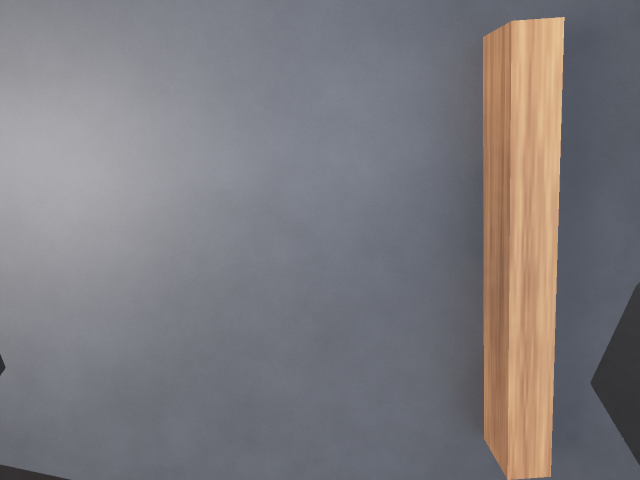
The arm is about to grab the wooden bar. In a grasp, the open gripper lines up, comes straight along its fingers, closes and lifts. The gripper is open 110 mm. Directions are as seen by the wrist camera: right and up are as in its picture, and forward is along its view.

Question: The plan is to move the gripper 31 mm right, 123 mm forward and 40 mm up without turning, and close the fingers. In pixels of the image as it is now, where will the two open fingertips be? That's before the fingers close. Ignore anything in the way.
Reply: (257, 176) and (515, 185)

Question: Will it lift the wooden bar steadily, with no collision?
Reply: No

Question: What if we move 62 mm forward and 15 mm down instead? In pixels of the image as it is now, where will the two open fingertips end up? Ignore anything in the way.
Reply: (126, 335) and (491, 345)
